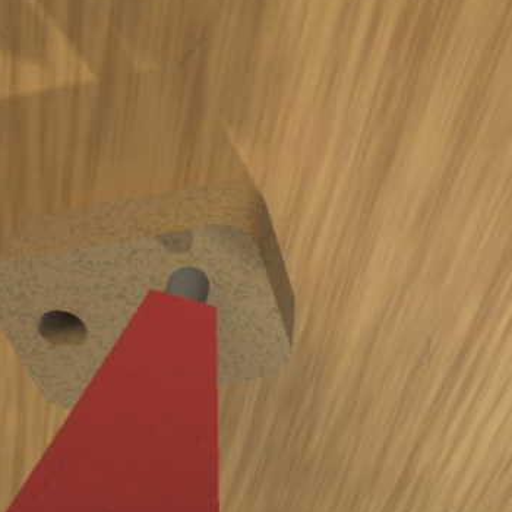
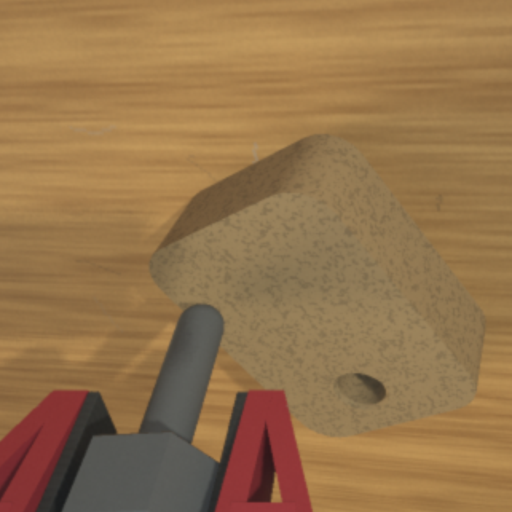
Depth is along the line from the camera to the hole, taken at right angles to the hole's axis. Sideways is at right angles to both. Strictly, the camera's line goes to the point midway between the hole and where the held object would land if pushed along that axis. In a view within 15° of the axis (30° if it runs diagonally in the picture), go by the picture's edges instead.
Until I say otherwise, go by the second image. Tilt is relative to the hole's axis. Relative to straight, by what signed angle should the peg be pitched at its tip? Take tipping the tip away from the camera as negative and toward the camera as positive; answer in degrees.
+3.8°
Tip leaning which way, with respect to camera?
Away from the camera.
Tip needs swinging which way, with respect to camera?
Toward the camera.
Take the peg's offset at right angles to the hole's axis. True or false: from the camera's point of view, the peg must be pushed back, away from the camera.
True
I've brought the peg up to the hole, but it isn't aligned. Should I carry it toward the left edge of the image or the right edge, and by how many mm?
The right edge, 30 mm
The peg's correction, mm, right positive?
30 mm
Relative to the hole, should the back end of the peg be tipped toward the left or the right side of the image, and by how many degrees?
Toward the left side, 9.3 degrees
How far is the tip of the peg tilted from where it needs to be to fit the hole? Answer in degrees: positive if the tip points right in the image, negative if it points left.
-9.3°
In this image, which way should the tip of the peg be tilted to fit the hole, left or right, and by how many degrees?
Right, 9.3 degrees
